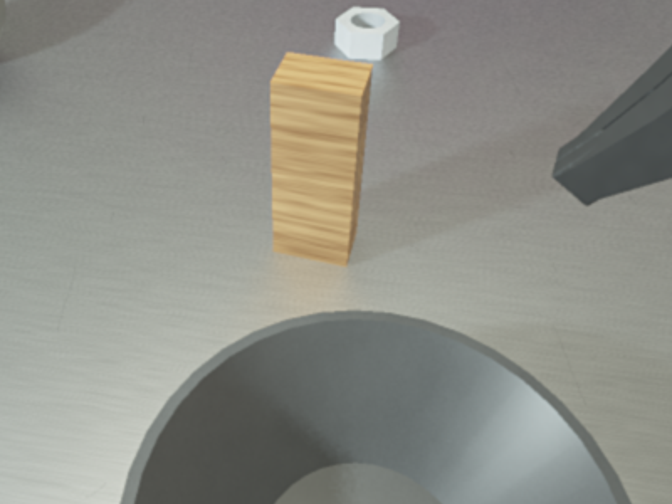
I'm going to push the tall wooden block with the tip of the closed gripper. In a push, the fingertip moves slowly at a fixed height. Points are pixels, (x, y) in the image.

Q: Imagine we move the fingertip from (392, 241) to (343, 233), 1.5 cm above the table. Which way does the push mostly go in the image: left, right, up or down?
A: left

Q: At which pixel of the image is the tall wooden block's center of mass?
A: (318, 166)

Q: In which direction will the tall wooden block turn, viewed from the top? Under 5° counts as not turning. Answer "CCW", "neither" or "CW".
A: CW
